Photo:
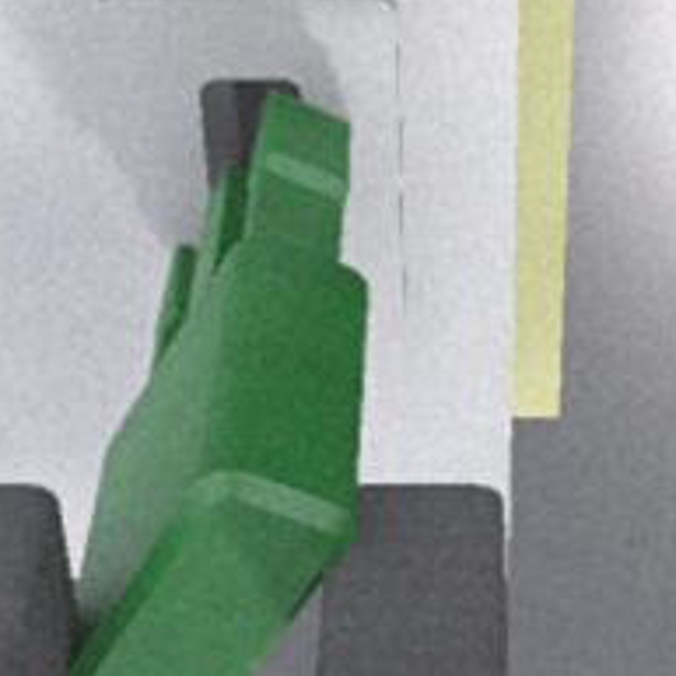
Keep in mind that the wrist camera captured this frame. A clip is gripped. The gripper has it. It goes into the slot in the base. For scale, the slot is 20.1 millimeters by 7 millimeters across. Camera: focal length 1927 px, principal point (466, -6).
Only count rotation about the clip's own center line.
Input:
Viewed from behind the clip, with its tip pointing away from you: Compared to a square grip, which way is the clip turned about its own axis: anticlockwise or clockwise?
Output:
clockwise
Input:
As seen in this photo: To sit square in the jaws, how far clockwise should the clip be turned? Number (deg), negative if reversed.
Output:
-29
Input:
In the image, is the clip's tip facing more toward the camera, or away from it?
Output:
away
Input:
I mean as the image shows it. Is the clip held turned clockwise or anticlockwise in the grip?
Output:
clockwise
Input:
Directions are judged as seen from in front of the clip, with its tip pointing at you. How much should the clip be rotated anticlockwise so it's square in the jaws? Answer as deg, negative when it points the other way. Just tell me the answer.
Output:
-29
